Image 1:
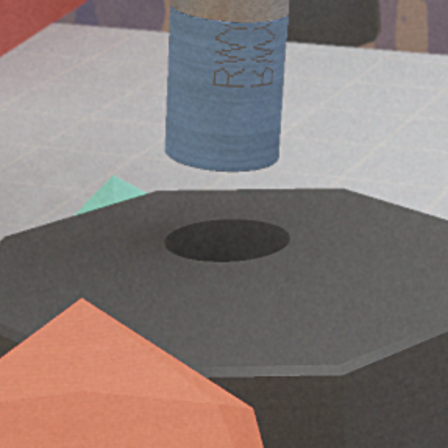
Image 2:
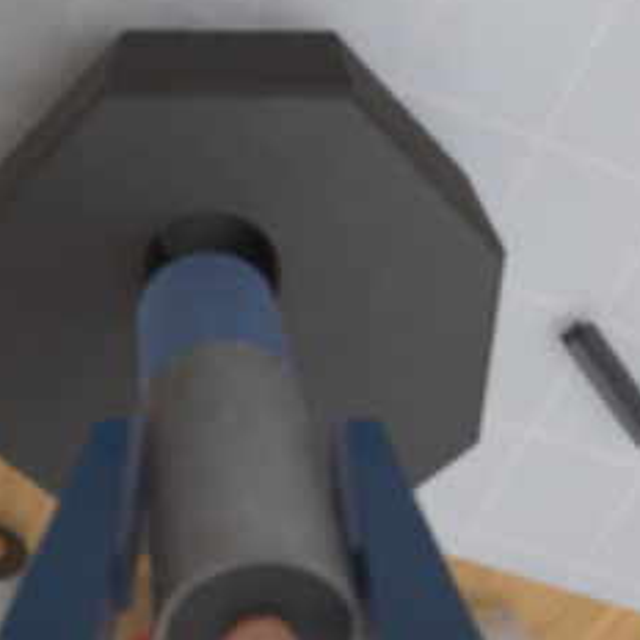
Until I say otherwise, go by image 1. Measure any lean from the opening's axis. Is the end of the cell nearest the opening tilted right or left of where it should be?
left
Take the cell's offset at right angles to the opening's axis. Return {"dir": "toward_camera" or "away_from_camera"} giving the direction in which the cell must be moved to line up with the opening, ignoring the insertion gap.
{"dir": "toward_camera"}
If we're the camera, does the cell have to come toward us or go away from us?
toward us
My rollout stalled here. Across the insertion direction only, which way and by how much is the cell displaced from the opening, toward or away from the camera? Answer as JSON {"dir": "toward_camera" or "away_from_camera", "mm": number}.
{"dir": "away_from_camera", "mm": 1}
